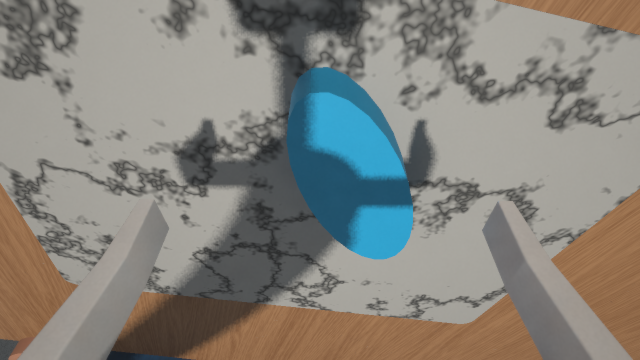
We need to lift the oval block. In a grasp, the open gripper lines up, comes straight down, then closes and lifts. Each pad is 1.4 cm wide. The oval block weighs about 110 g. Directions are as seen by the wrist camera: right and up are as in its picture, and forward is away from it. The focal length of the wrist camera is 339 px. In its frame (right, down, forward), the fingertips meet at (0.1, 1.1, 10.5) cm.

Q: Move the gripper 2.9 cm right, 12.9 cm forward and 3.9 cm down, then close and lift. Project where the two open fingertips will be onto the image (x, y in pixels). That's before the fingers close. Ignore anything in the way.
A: (290, 252) and (437, 253)

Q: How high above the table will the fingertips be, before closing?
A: 1.4 cm

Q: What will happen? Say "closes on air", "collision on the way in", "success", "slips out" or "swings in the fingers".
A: slips out

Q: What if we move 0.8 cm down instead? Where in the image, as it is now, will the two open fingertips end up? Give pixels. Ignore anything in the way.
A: (162, 239) and (489, 241)

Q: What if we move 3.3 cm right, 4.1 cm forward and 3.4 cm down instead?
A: (283, 284) and (518, 286)
